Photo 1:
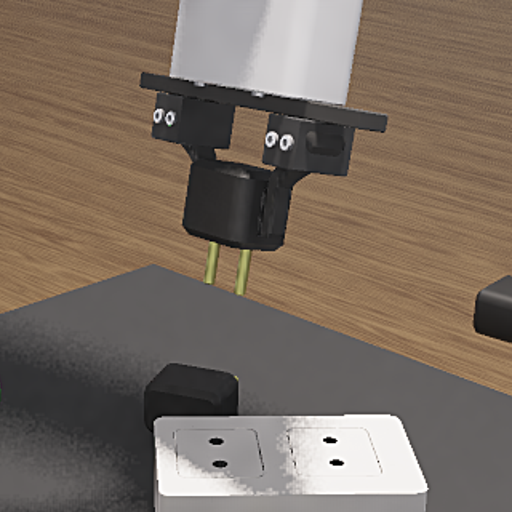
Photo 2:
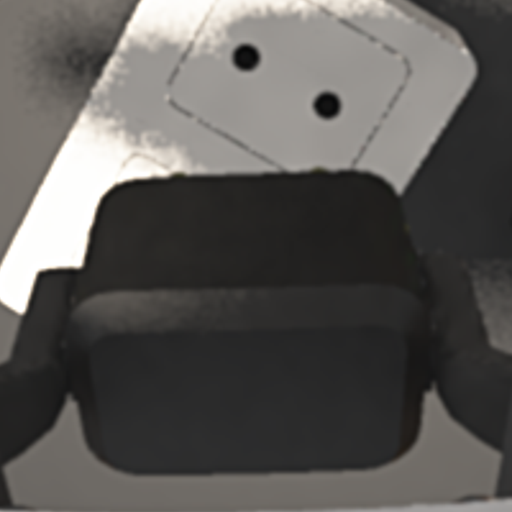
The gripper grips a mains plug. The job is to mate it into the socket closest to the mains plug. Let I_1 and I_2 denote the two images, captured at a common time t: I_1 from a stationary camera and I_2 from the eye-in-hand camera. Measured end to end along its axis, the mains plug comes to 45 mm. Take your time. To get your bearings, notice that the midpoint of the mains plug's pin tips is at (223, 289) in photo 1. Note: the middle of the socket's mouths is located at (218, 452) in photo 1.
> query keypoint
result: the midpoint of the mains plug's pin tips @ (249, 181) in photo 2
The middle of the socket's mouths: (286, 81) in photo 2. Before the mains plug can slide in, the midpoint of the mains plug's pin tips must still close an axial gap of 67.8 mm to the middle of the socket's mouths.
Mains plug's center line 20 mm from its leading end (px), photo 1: (232, 235)
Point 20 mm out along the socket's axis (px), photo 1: (219, 406)
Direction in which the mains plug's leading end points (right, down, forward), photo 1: [-0.16, 0.95, 0.25]
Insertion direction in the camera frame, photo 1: [-0.04, 0.88, 0.47]
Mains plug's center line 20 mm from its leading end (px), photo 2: (249, 264)
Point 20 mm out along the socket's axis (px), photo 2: (278, 103)
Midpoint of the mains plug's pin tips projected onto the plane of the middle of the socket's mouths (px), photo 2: (287, 83)
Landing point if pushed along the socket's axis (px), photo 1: (218, 452)

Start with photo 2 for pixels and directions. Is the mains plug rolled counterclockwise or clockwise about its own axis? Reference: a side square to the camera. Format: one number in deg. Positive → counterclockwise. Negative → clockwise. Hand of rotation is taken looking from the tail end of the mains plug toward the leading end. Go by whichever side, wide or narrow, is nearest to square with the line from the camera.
2

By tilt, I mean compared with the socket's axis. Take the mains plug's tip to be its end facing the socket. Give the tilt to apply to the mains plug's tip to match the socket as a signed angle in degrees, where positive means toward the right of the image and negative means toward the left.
+7°

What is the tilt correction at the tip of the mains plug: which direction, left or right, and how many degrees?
Right, 7°

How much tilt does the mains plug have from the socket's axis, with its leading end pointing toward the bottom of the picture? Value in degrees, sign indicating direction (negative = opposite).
-13

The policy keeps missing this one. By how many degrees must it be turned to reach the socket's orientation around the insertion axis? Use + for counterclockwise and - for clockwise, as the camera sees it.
-31°

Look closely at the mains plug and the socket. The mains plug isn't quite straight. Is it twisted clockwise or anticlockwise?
anticlockwise

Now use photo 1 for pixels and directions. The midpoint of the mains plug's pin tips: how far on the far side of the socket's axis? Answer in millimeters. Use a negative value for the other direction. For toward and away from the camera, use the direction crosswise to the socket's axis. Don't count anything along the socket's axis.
0
